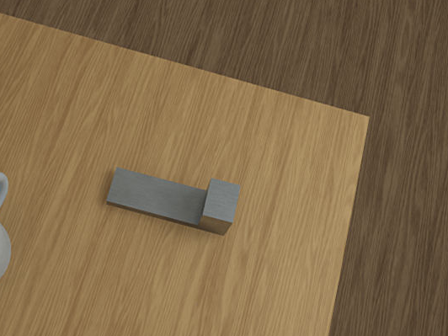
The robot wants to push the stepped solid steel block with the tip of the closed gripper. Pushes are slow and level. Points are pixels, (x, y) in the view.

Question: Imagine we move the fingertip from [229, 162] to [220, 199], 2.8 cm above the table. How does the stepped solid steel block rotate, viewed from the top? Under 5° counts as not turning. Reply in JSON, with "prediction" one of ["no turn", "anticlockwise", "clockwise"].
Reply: {"prediction": "clockwise"}
